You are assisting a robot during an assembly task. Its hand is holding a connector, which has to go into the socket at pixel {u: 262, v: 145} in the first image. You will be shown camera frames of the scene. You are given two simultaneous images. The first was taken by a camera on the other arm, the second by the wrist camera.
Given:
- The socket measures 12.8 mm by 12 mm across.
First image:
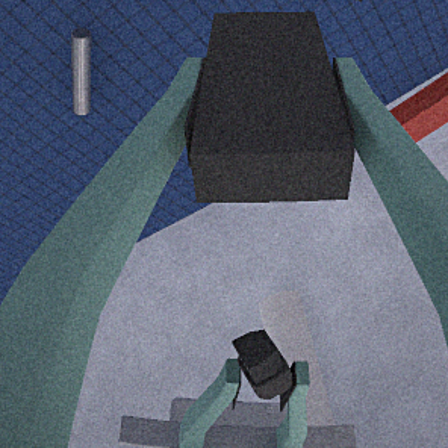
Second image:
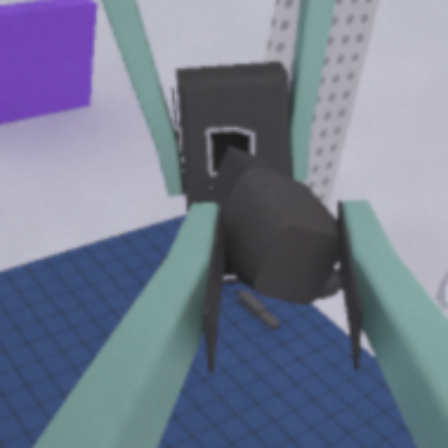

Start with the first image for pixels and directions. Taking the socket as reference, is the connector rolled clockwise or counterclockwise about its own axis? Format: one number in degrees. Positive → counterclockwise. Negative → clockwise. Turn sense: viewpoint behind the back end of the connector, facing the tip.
-27
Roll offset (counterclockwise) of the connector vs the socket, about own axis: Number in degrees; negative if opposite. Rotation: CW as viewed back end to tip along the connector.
-27
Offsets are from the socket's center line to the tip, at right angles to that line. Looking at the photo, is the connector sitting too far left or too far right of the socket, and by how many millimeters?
Too far left, 3.6 mm
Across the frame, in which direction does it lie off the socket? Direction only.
left
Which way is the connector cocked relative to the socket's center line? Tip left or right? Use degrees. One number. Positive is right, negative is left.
-9
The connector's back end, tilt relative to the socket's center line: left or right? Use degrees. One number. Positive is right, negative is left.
9
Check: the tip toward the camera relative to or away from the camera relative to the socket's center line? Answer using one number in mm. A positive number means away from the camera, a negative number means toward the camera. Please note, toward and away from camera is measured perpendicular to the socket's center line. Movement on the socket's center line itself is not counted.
-20.6
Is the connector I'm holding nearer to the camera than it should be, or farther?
It's nearer than it should be.
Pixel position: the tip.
[255, 346]
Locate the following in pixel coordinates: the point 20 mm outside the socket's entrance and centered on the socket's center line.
[263, 200]
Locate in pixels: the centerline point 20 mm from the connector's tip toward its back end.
[265, 369]
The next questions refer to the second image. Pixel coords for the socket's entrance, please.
[231, 150]
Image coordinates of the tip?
[242, 183]
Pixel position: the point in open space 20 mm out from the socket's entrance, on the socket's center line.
[238, 177]
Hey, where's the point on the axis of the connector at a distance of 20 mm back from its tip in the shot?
[273, 228]
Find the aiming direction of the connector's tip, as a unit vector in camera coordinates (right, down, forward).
[-0.31, -0.45, 0.84]
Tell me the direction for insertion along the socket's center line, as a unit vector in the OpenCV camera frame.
[-0.16, -0.47, 0.87]
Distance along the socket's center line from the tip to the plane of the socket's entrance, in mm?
69.4 mm
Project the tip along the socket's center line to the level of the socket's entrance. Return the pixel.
[215, 84]
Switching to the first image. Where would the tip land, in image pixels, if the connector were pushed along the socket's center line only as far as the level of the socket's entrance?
[248, 205]
